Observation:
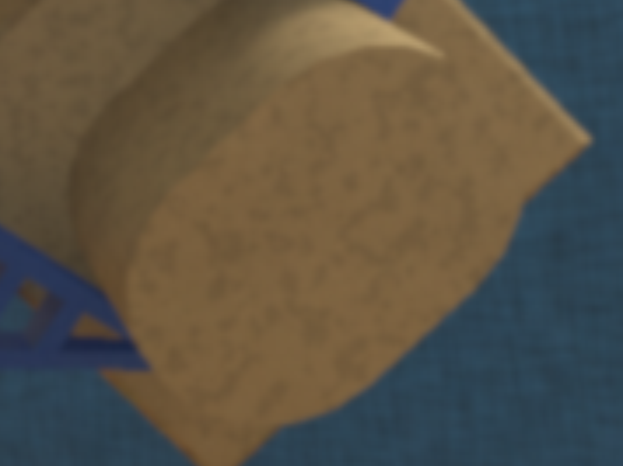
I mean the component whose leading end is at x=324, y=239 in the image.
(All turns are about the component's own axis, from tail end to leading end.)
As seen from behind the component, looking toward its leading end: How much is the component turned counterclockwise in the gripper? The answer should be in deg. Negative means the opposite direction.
11

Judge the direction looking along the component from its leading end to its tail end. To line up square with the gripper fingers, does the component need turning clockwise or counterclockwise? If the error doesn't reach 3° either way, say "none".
Counterclockwise

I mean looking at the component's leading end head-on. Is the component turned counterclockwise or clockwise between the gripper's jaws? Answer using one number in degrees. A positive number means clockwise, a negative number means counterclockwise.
11

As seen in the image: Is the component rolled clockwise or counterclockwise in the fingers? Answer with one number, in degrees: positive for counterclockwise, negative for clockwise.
-11
